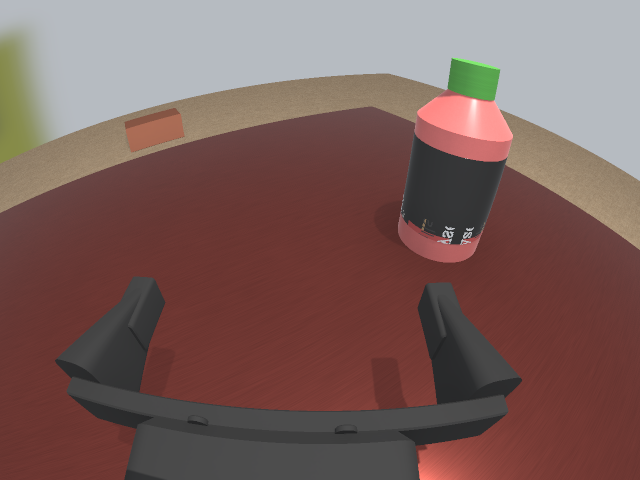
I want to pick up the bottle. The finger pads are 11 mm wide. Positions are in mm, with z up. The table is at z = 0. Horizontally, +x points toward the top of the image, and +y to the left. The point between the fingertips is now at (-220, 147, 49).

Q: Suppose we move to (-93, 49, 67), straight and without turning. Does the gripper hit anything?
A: Yes
